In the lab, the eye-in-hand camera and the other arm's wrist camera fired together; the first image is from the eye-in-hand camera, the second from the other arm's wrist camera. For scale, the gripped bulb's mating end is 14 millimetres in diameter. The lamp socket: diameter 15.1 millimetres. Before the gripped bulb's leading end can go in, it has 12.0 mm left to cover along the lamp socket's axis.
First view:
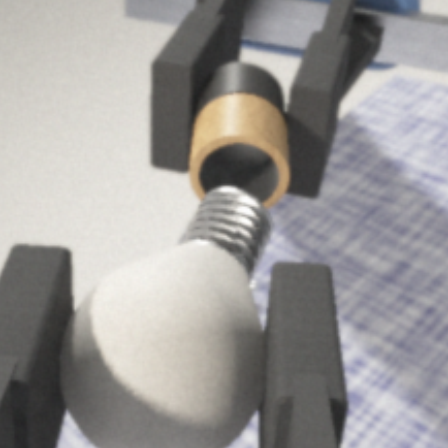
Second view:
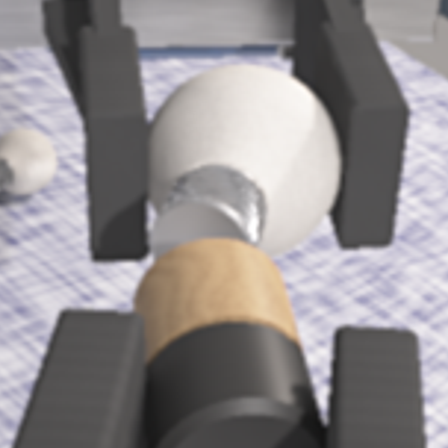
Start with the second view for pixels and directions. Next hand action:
Swing the gripped bulb's back end 16° left and 12° closer to the camera, pivoting on its leading end. Then guide it straight in.

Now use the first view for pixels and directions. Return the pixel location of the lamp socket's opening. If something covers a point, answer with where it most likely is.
[238, 177]

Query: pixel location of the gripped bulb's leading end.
[237, 216]

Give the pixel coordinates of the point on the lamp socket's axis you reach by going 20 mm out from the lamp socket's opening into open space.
[236, 245]

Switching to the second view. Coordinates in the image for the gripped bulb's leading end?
[200, 248]

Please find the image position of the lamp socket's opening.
[210, 303]

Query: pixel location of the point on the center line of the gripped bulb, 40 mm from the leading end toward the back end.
[250, 146]

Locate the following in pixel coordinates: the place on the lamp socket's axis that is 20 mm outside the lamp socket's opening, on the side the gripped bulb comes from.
[193, 216]

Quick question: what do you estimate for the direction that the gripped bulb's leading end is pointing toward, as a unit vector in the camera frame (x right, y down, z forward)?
[-0.11, 0.38, -0.92]

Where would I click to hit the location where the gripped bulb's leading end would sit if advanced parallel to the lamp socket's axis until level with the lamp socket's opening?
[210, 303]

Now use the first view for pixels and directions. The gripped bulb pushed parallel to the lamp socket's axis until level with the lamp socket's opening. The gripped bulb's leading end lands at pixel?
[238, 177]

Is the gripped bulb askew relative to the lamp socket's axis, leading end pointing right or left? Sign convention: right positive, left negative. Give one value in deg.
18

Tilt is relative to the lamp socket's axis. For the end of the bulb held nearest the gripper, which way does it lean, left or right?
left
